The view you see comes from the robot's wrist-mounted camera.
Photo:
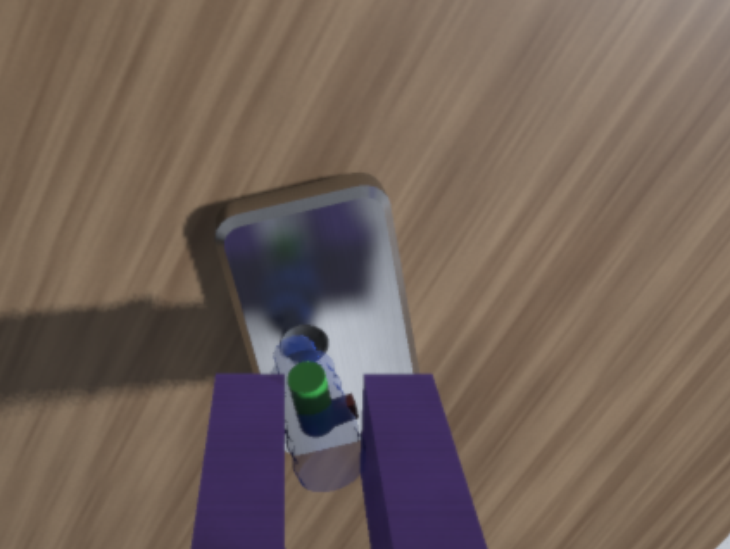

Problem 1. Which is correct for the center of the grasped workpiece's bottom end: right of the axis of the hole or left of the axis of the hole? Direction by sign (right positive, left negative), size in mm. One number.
-2.7
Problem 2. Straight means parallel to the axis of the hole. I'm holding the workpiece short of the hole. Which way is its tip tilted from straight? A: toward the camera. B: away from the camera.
A
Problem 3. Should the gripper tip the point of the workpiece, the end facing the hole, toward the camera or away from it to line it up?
Away from it
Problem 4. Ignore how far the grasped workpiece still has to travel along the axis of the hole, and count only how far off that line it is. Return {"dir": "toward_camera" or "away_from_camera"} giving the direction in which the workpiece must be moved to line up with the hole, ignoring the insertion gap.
{"dir": "away_from_camera"}
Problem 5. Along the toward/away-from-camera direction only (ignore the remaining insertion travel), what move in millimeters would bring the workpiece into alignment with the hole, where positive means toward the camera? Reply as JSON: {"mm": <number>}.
{"mm": -3.3}
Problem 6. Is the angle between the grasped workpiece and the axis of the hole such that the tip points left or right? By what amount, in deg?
left, 7.4 degrees
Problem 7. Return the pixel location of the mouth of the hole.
(304, 345)
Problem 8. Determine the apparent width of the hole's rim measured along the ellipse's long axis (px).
46 px
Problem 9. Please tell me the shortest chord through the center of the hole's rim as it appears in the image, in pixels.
37 px
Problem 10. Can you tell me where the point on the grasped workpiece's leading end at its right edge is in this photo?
(312, 344)
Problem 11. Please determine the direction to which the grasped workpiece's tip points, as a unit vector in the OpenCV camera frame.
[-0.24, -0.49, 0.84]
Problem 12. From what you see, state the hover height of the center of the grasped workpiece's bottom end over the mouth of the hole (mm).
5.0 mm
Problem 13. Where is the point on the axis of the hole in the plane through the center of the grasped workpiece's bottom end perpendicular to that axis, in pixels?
(306, 359)
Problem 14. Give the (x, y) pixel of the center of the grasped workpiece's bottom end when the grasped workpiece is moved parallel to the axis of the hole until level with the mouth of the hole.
(291, 336)
